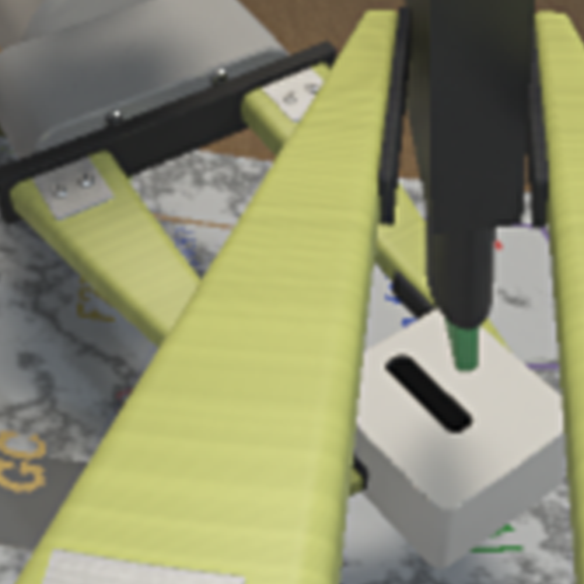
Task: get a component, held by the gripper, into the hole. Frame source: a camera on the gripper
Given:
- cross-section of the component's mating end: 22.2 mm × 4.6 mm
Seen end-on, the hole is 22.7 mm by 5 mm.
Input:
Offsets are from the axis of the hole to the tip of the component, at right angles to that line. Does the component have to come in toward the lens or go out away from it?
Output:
out
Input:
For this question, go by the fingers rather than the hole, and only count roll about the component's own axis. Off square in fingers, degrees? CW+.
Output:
-10°
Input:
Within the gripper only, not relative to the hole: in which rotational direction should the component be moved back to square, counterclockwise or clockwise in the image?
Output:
Clockwise
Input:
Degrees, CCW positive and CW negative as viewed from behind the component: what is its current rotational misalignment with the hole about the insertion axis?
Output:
-32°
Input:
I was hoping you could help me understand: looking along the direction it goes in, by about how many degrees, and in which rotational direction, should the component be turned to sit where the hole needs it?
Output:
32° counterclockwise
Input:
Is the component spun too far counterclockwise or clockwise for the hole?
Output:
Clockwise
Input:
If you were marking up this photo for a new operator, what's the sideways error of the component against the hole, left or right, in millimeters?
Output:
Right, 4.9 mm
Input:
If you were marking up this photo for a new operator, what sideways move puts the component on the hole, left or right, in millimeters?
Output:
Left, 4.9 mm
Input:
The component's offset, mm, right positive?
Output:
4.9 mm
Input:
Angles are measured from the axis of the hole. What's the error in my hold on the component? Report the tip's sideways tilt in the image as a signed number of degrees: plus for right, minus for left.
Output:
3°
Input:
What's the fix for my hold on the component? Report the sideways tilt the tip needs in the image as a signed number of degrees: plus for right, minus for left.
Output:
-3°
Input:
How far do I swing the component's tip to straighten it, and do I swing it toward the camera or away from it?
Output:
3°, away from the camera
